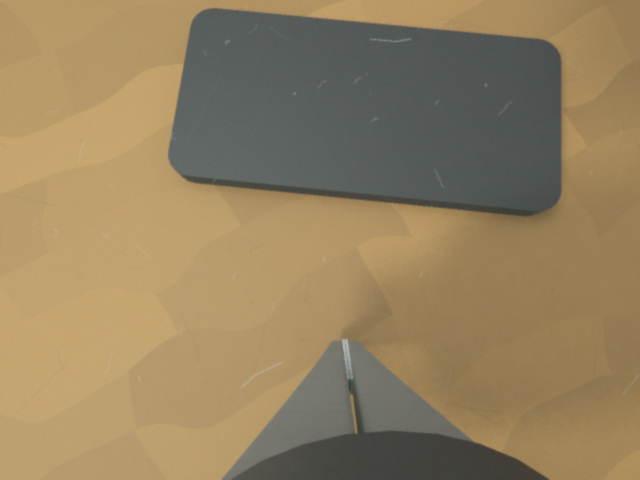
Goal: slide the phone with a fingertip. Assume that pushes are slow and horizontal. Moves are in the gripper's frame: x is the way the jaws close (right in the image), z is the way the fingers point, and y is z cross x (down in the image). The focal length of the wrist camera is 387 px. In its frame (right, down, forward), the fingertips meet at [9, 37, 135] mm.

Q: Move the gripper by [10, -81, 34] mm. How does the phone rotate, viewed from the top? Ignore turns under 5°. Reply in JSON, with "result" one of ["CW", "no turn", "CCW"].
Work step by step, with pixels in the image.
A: The push goes from [344, 346] to [366, 111].
In the image, it goes mostly up.
The center of mass is at [367, 110].
The push's line passes through the center of mass.
Pushing up, through the center of mass, slides it with almost no turn.
Answer: {"result": "no turn"}
